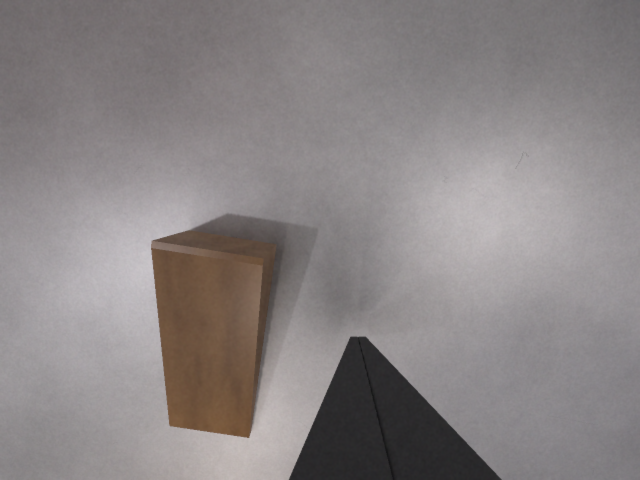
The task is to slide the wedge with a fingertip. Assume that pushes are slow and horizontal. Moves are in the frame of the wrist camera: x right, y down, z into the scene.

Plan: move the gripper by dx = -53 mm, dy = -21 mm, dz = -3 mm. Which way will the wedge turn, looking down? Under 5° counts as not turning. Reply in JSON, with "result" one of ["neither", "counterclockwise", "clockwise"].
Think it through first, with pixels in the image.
The push goes from (357, 345) to (191, 284).
In the image, it goes mostly left.
The center of mass is at (216, 322). Projected to the push's height, it's at (214, 326).
The push's line passes above the center of mass.
Pushing left, above the center of mass, turns it counterclockwise.
Answer: {"result": "counterclockwise"}
